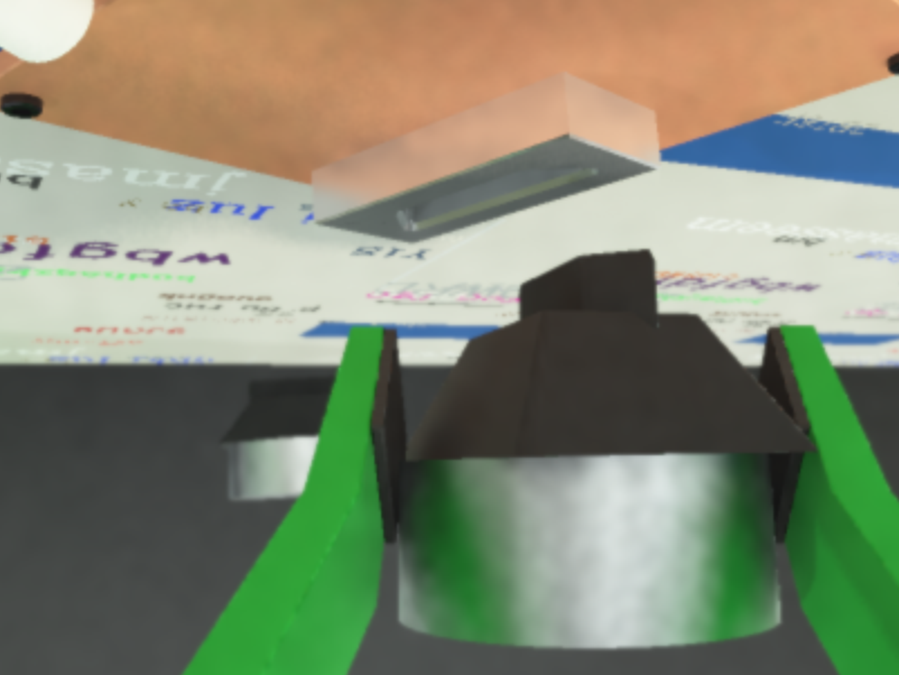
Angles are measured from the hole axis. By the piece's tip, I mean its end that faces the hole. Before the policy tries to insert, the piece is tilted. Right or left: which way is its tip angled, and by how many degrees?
Right, 3 degrees
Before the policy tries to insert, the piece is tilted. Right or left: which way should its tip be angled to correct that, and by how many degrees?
Left, 3 degrees
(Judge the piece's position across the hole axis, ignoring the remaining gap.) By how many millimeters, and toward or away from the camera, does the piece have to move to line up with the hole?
9.0 mm away from the camera.
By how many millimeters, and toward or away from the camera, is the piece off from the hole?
9.0 mm toward the camera.
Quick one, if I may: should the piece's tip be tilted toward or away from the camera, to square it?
Away
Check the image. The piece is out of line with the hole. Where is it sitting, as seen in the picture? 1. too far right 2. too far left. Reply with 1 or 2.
1
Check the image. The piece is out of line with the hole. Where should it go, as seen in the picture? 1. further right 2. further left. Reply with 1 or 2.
2
